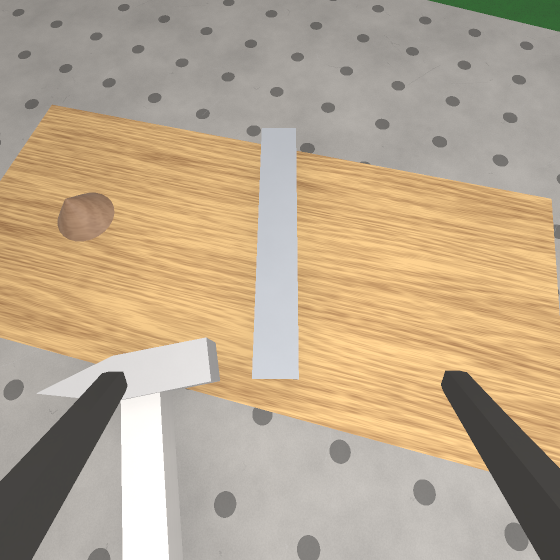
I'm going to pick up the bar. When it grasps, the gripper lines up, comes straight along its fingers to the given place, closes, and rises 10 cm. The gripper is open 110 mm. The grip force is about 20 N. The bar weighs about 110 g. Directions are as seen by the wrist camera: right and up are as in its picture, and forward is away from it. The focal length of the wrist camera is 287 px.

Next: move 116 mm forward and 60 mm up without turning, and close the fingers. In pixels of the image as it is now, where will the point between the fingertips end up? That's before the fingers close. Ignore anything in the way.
(280, 245)

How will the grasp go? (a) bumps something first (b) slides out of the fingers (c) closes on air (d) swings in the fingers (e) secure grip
e
